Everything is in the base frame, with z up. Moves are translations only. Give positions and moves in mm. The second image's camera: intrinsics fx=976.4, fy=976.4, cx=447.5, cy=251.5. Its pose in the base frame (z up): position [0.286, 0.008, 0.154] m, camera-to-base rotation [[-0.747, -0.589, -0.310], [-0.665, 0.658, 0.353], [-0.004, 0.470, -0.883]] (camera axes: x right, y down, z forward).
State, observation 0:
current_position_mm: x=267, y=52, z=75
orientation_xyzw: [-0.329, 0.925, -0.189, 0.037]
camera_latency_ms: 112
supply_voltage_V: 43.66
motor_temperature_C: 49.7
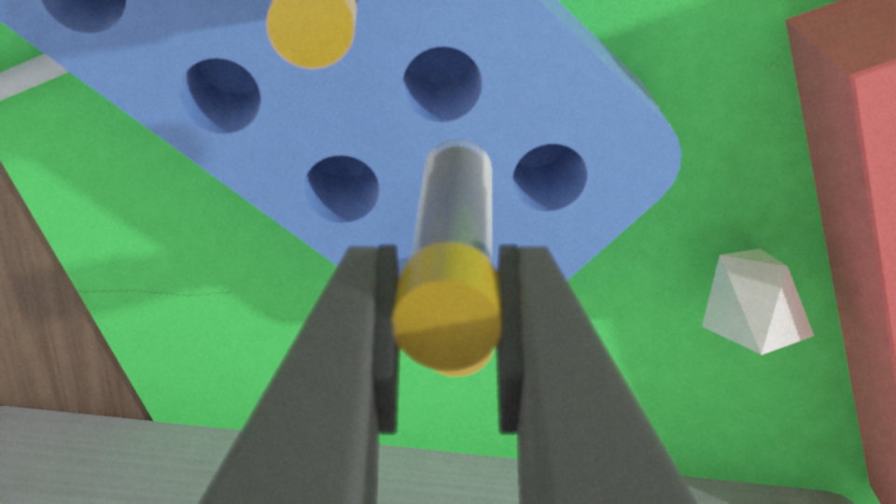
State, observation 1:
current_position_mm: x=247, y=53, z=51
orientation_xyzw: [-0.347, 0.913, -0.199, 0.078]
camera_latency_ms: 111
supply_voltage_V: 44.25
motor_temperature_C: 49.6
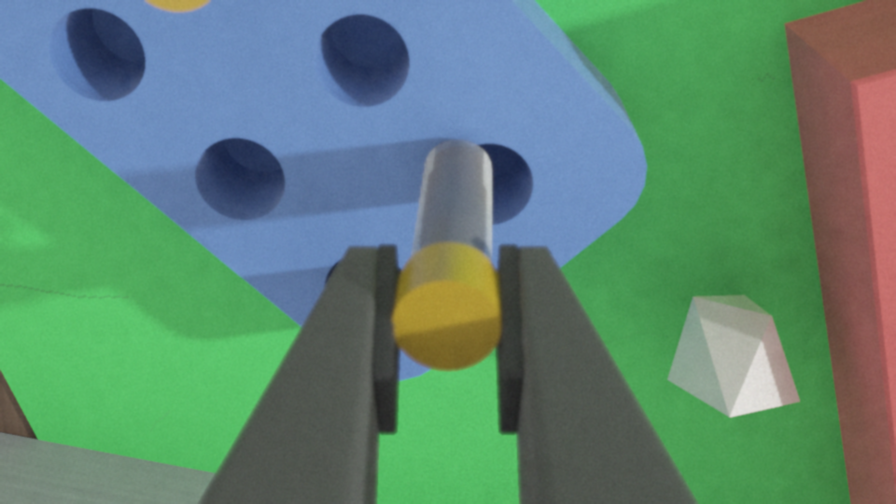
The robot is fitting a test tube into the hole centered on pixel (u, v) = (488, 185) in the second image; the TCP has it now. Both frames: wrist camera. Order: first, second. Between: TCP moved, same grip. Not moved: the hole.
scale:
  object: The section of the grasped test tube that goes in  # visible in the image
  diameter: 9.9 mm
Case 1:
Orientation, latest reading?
[-0.347, 0.913, -0.199, 0.078]
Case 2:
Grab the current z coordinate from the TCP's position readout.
51
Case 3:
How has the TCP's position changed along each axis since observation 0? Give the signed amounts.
x=-20, y=1, z=-24
